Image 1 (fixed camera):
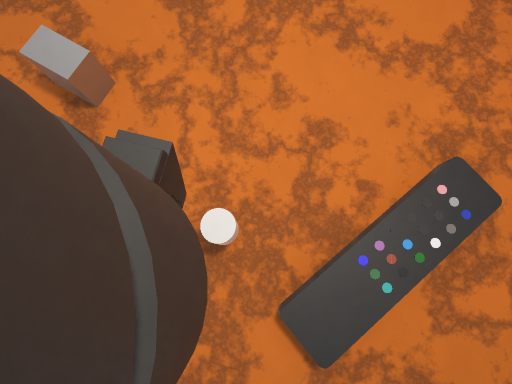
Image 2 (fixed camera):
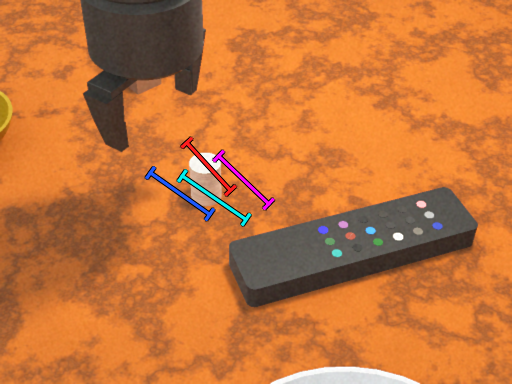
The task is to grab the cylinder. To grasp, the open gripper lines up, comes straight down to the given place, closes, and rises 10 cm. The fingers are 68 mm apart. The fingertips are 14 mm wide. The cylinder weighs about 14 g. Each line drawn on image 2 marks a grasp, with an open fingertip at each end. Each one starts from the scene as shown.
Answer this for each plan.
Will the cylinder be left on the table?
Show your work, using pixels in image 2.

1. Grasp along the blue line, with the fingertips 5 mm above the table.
Open fingertips: [150, 172] and [209, 214]
Way in: clear.
The fingers overlap it by 29 mm from their tips.
They only catch its edge, so the first finger pushes it aside.
Answer: Yes

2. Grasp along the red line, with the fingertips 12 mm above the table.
Open fingertips: [186, 142] and [230, 190]
Way in: clear.
The fingers overlap it by 22 mm from their tips.
They only catch its edge, so the first finger pushes it aside.
Answer: Yes
